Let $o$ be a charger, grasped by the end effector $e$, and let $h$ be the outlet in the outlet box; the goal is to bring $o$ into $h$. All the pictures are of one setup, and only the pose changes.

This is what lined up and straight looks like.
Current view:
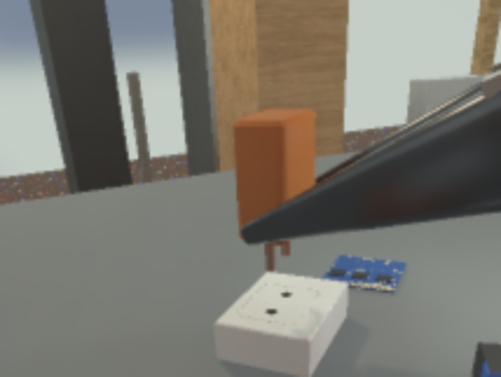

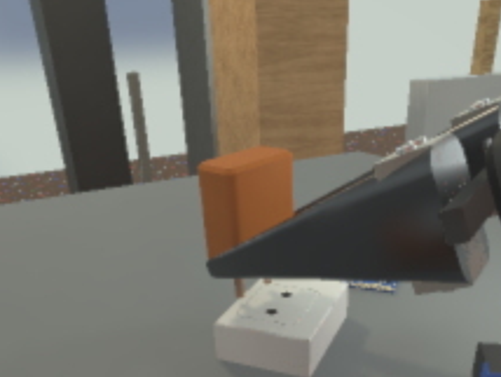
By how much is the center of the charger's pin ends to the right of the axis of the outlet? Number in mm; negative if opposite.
-11.8

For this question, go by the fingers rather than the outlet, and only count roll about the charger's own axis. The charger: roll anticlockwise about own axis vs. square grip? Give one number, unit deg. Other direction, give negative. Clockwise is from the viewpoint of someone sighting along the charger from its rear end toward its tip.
-10.0

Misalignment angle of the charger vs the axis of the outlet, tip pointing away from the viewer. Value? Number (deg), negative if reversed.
2.2
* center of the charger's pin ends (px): (254, 289)

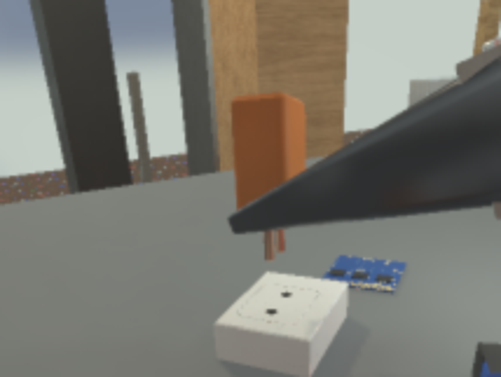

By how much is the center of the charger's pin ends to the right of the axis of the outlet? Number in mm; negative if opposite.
-1.3

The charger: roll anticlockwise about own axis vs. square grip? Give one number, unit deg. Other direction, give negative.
15.4

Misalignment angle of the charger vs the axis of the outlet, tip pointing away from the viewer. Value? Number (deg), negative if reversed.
-10.9
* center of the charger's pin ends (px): (275, 255)

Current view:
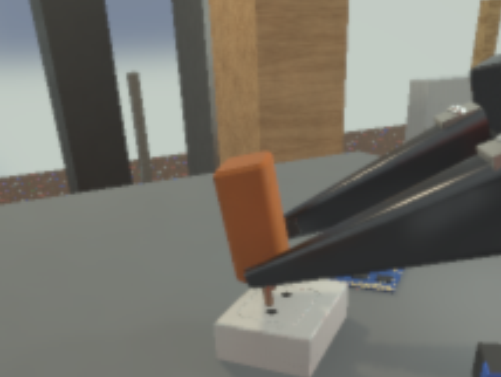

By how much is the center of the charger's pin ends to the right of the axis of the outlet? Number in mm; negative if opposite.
-3.7

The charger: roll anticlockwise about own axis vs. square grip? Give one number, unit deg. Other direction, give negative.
0.4

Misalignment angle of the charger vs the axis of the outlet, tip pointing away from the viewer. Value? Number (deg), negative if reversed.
-3.6
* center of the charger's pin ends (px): (271, 296)

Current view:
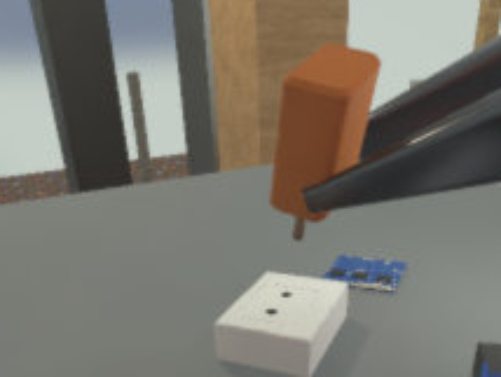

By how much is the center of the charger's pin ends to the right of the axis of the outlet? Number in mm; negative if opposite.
12.1

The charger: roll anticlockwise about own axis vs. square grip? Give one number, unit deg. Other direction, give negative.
-23.3

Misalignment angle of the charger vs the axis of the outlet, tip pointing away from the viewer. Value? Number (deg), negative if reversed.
17.2
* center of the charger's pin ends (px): (306, 226)

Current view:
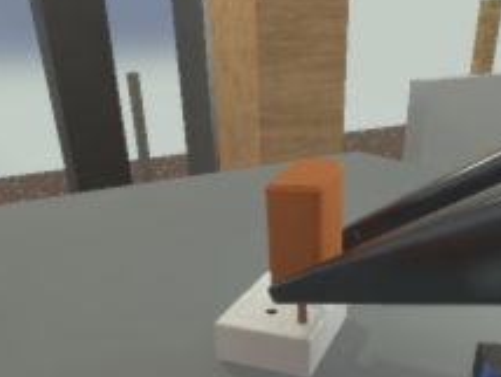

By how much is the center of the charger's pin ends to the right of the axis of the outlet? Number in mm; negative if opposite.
13.5

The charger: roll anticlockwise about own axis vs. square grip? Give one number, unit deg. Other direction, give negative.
7.1

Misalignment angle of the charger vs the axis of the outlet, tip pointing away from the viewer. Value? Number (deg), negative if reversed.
2.3
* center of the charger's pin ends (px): (308, 312)

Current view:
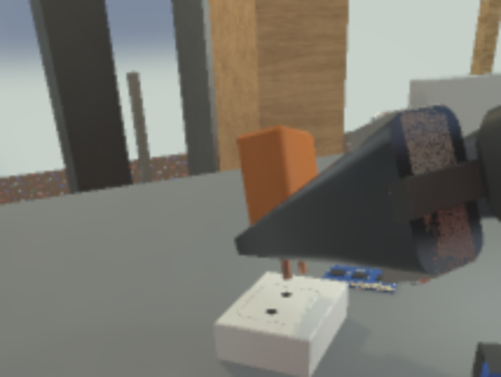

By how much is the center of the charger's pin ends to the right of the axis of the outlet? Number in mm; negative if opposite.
7.8

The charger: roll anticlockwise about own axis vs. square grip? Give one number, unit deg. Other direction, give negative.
29.3

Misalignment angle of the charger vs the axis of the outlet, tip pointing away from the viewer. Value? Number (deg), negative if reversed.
-17.7
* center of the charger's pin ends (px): (295, 276)
